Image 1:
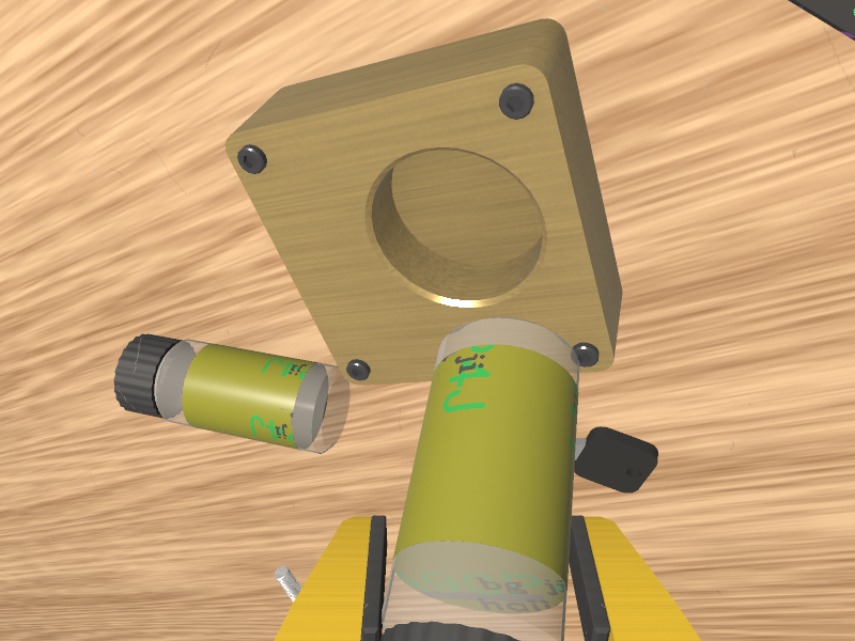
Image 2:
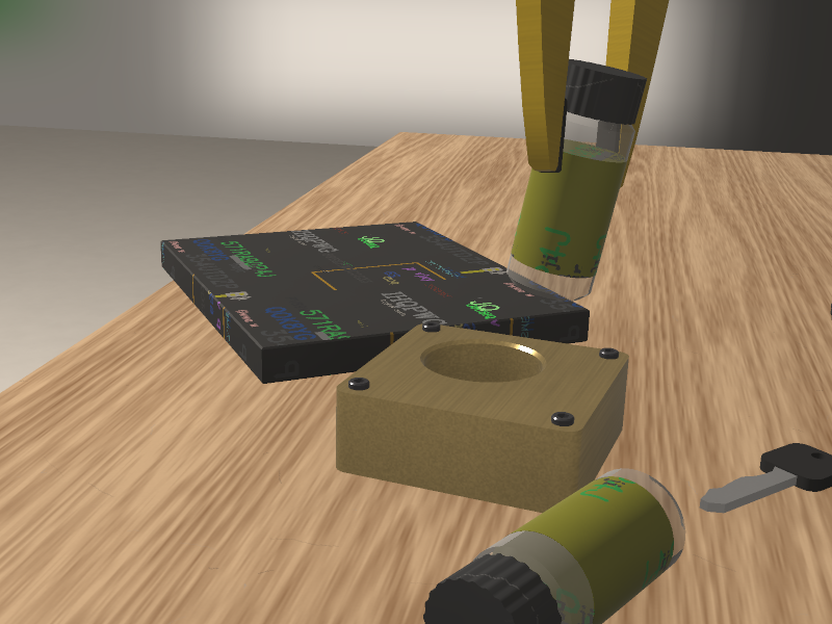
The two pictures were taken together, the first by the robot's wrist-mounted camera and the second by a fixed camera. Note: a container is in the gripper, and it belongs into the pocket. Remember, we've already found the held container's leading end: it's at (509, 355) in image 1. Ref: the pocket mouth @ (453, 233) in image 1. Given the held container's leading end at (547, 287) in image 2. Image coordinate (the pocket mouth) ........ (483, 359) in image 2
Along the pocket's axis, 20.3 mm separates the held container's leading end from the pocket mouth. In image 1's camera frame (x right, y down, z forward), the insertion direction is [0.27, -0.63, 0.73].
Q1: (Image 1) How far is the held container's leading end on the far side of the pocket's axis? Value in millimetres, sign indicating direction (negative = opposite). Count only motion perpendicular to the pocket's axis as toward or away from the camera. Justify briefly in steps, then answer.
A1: Image 1: leading end at (509, 355), pocket at (453, 233)
Image 2: leading end at (547, 287), pocket at (483, 359)
Let g be the gap along the axis, d the offset away from image 1's camera, and s the offset to the right in image 1
s ≈ 17.3 mm
In image 1 it looks 15.3 mm out along the axis: 0.59 g + 0.8 d - 0.09 s = 15.3
In image 2 it looks 21.3 mm out along the axis: 0.94 g - 0.26 d + 0.22 s = 21.3
Solving: g = 20.3 mm, d = 6.1 mm
So: 6.1
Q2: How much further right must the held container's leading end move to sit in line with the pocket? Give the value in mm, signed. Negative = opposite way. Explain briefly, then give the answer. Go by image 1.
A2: Leading end at (509, 355), pocket at (453, 233)
Gap along the axis ≈ 20.3 mm
Pushed straight in, it lands at (528, 287)
Its miss has a component of 89.3 px right
Scale that way ≈ 5.16 px/mm
Offset = 89.3 / 5.16 = 17.3 mm
So: -17.3
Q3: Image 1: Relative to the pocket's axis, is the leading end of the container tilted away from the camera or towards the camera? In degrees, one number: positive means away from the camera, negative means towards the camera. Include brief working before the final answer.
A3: Leading end at (509, 355)
30 mm back along its center line: (487, 512)
If it were straight, that would be at (469, 492)
The difference has a component of 15.9 px away from the camera
At about 4.02 px/mm, that's 15.9 / 4.02 = 4.0 mm
Its back end leans asin(4.0 / 30) = 8° that way, so its leading end points towards the camera
So: -8
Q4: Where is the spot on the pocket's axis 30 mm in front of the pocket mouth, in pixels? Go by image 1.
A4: (407, 333)
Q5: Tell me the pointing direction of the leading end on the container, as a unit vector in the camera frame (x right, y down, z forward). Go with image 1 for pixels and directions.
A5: [0.18, -0.75, 0.64]
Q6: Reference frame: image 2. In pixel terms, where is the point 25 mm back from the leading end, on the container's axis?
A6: (568, 203)
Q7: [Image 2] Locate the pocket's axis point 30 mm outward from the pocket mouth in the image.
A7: (488, 257)
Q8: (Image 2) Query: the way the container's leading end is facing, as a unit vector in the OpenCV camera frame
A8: [-0.20, 0.92, 0.32]
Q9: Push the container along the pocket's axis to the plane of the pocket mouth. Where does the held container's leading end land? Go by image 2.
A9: (542, 354)
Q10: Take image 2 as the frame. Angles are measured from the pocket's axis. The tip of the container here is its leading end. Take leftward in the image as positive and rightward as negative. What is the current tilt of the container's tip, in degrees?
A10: 10°
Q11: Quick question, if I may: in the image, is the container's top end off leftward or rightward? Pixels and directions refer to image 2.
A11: It is off 10° rightward.
